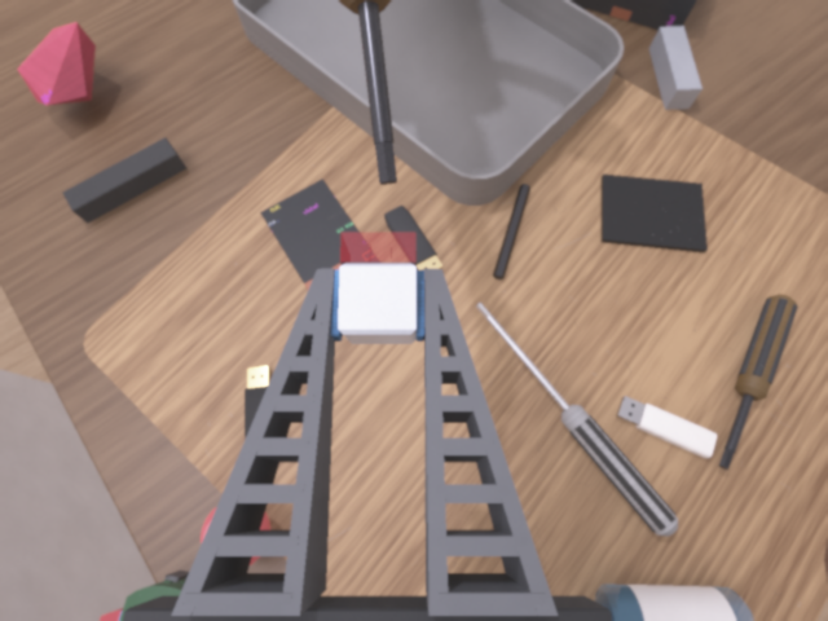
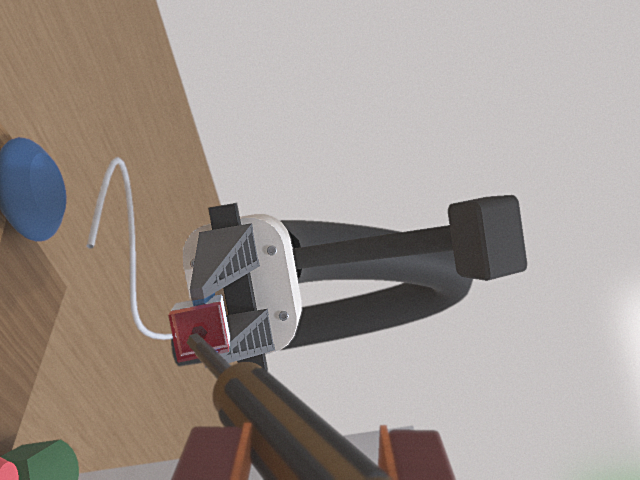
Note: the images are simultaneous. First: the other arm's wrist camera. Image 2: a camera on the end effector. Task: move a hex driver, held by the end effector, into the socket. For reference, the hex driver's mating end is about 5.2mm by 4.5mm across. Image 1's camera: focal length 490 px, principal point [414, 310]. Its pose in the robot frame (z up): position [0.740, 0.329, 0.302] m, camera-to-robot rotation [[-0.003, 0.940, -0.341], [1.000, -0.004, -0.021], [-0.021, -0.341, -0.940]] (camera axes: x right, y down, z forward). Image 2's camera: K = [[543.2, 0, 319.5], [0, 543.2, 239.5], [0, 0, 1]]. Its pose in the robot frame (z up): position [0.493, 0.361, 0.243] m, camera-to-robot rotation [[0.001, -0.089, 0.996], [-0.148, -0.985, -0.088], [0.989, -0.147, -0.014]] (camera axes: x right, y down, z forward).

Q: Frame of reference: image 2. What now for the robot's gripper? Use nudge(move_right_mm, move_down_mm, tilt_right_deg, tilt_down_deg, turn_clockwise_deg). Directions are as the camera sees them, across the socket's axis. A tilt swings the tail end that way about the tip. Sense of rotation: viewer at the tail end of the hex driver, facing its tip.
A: nudge(0.2, 1.7, -19, -3, -2)
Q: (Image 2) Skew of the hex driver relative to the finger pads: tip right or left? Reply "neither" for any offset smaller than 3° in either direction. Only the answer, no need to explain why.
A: Left
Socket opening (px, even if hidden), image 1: [380, 244]
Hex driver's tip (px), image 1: [388, 183]
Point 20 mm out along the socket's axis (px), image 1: [382, 171]
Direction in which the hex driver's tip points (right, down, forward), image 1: [0.11, 0.99, 0.12]
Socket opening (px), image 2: [198, 333]
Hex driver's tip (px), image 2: [194, 340]
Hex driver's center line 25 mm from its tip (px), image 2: [217, 365]
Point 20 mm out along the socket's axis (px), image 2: [194, 348]
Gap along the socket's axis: 16.6 mm
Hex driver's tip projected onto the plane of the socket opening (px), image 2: [198, 328]
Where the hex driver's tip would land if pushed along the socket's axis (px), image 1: [387, 244]
